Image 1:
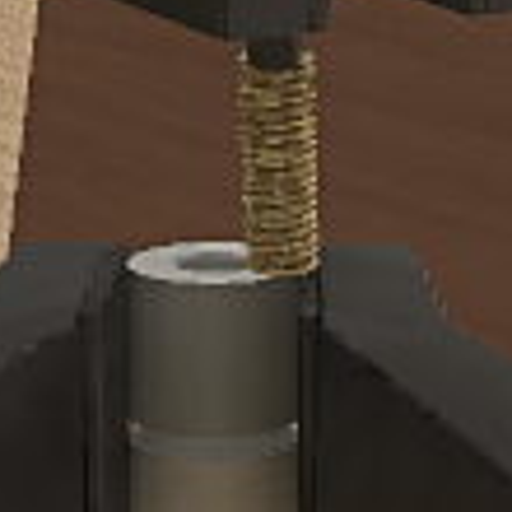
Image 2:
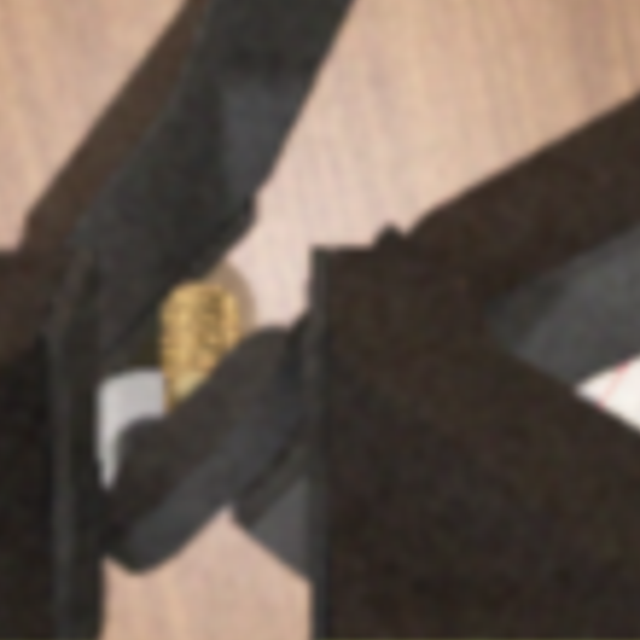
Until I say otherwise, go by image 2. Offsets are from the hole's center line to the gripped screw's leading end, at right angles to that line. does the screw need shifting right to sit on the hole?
no

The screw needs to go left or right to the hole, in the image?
Left

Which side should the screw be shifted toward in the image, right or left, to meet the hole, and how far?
Left, 1.9 mm

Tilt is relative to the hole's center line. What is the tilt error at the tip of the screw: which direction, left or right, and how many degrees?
Left, 2.9°

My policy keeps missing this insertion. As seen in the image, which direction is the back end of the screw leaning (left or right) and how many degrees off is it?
Right, 2.9 degrees

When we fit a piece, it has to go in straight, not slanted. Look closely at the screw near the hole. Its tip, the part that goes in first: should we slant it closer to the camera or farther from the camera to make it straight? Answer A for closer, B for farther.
A

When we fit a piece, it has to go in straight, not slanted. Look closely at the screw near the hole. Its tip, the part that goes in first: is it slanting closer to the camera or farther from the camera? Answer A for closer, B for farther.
B

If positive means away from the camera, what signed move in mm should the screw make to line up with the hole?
+11.4 mm

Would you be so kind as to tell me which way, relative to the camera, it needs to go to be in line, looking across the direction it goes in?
Away from the camera
